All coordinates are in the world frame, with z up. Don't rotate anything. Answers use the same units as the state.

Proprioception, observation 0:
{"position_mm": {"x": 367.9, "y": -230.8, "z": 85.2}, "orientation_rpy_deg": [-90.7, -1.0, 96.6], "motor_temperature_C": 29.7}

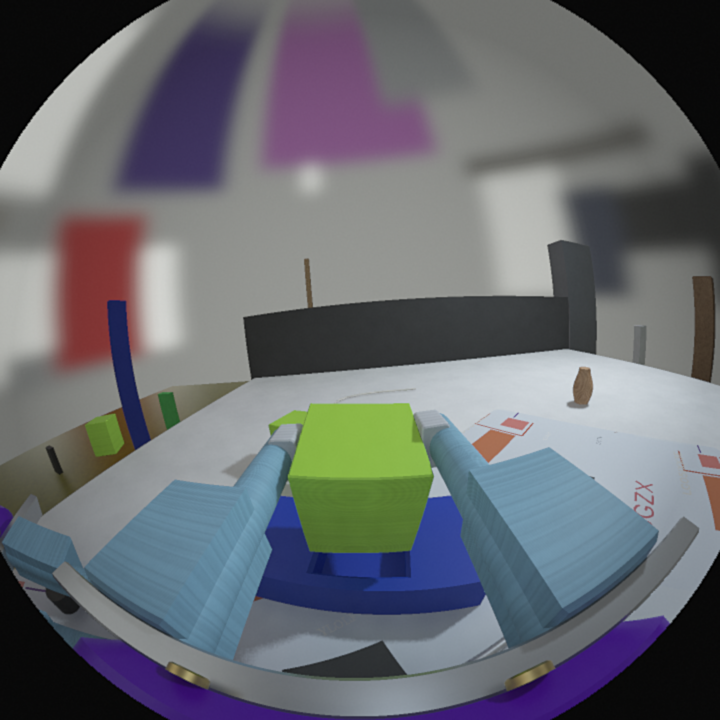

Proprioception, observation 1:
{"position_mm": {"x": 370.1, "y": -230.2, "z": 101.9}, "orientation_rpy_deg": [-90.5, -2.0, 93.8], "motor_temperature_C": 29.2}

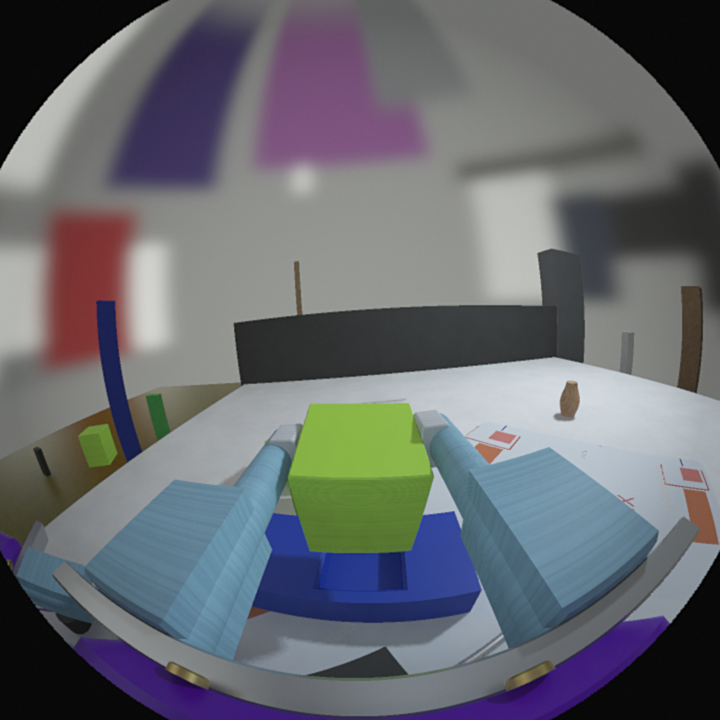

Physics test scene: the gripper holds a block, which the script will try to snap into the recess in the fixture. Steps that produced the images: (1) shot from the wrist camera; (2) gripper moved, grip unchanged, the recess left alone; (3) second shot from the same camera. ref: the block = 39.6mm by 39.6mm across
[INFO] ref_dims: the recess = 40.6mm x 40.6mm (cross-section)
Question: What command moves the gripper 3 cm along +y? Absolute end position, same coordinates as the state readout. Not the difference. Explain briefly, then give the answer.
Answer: Now at {"x": 370.1, "y": -230.2, "z": 101.9}
Move by {"x": 0.0, "y": 30.0, "z": 0.0}
x: 370.1 + 0.0 = 370.1
y: -230.2 + 30.0 = -200.2
z: 101.9 + 0.0 = 101.9
So: {"x": 370.1, "y": -200.2, "z": 101.9}
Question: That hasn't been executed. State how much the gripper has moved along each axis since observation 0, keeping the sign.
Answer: {"x": 2.2, "y": 0.6, "z": 16.7}
